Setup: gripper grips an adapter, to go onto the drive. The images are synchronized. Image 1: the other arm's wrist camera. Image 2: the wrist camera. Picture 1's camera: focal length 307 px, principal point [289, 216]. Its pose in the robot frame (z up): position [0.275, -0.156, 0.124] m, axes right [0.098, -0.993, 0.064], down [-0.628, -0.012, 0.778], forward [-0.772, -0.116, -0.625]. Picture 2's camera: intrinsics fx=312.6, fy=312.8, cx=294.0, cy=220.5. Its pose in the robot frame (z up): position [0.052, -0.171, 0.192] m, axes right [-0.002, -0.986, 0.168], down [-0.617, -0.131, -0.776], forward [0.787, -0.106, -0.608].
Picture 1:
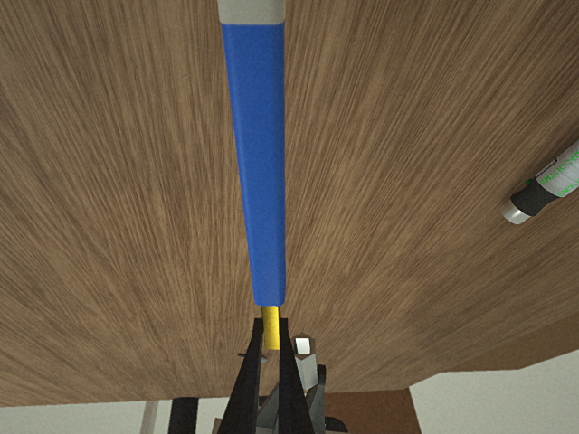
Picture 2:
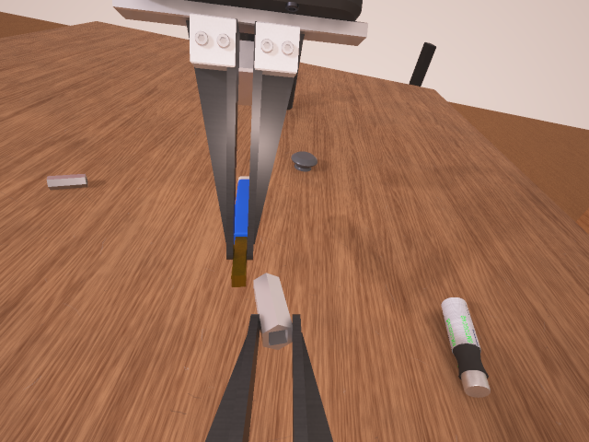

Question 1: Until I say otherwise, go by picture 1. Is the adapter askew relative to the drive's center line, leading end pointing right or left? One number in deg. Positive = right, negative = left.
-6

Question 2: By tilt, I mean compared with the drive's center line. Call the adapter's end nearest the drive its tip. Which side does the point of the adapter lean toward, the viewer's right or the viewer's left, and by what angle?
The viewer's left, 6°

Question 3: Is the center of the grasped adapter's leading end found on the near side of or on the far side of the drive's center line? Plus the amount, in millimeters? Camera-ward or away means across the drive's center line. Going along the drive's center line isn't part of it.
0.5 mm to the near side

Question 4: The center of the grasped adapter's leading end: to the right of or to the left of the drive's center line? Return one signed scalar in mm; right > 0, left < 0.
11.9

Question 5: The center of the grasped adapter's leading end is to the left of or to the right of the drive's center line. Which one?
Right
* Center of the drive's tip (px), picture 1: [273, 341]
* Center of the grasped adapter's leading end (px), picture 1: [301, 346]
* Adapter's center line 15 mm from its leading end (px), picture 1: [304, 362]
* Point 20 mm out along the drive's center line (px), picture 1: [274, 363]
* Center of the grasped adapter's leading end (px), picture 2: [266, 284]
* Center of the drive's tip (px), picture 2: [238, 281]
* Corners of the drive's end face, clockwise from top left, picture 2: [231, 275], [245, 275], [246, 286], [231, 287]
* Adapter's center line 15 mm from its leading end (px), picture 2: [271, 308]
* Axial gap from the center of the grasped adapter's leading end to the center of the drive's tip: 2.6 mm
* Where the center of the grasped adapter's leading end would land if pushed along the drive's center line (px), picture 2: [266, 280]
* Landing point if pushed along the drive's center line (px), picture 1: [301, 343]
